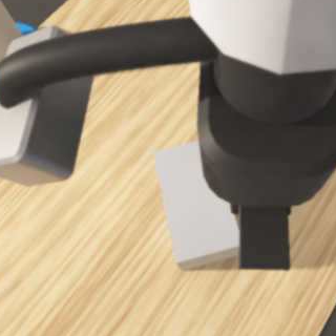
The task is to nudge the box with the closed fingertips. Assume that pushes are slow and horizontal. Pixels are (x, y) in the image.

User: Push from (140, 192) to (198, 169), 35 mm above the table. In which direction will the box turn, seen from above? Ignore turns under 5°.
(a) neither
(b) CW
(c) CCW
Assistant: b

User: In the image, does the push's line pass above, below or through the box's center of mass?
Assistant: Above it

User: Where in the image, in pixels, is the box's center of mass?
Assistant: (197, 204)
